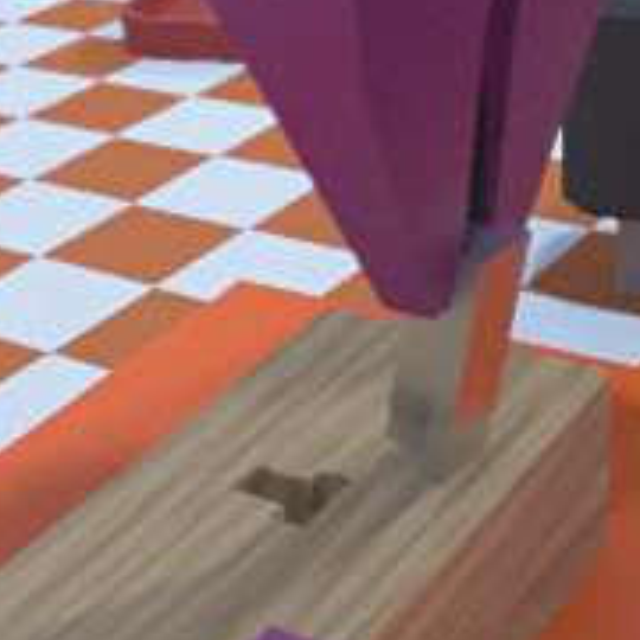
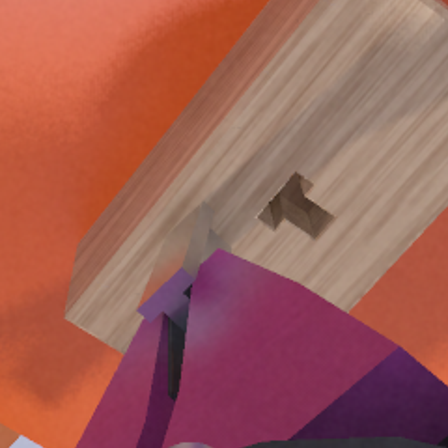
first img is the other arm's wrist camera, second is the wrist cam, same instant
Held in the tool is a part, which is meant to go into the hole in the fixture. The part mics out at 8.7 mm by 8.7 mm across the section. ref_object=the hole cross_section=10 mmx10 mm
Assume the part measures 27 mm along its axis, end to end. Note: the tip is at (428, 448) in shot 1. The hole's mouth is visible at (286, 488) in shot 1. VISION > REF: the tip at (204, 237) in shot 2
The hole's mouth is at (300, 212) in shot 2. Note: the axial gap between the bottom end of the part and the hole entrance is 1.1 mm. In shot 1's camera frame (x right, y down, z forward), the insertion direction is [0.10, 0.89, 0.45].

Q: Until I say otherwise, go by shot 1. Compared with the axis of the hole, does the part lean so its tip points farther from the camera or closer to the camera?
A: Farther
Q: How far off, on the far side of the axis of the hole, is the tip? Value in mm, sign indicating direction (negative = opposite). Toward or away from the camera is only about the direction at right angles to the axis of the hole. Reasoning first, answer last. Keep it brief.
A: Shot 1: tip at (428, 448), hole at (286, 488)
Shot 2: tip at (204, 237), hole at (300, 212)
Let g be the gap along the axis, d the offset away from shot 1's camera, and s the offset to the right in shot 1
s ≈ 15.0 mm
In shot 1 it looks 3.3 mm out along the axis: 0.84 g + 0.54 d - 0.03 s = 3.3
In shot 2 it looks -0.2 mm out along the axis: 0.48 g + 0.81 d - 0.33 s = -0.2
Solving: g = 1.1 mm, d = 5.2 mm
So: 5.2
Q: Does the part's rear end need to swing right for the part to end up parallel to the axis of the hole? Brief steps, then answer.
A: Tip at (428, 448)
20 mm back along its center line: (457, 292)
If it were straight, that would be at (425, 278)
The difference has a component of 30.8 px right
At about 10.19 px/mm, that's 30.8 / 10.19 = 3.0 mm
Its rear end leans asin(3.0 / 20) = 9° that way, so its tip points left
So: No
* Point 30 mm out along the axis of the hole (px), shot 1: (268, 225)
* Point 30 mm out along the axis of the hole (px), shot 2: (333, 323)
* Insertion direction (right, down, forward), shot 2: [0.01, -0.33, 0.94]
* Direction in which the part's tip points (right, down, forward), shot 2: [0.15, -0.18, 0.97]
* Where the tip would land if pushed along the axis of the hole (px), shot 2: (204, 233)
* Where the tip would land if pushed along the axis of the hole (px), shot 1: (428, 457)
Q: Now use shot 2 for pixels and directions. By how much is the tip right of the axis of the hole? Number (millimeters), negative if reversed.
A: -15.9
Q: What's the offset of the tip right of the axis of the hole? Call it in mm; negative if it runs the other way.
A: -15.9
